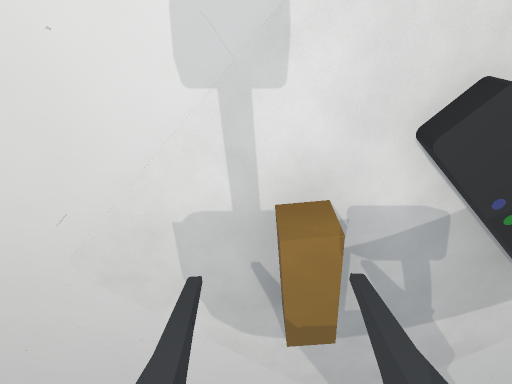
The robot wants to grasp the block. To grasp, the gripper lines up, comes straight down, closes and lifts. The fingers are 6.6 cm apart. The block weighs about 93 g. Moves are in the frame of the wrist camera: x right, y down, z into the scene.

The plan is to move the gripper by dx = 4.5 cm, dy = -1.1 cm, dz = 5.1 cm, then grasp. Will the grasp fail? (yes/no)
yes
